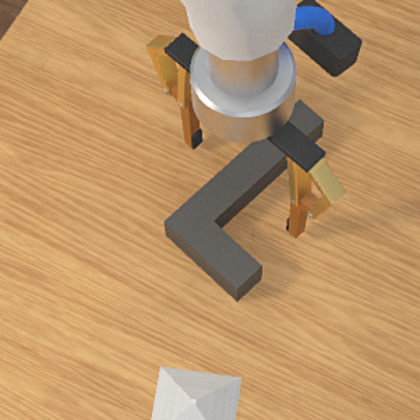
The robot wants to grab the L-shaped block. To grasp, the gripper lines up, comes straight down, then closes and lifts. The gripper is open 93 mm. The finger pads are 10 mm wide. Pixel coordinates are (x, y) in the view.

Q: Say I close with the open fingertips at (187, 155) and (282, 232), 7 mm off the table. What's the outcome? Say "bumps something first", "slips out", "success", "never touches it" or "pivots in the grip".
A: success
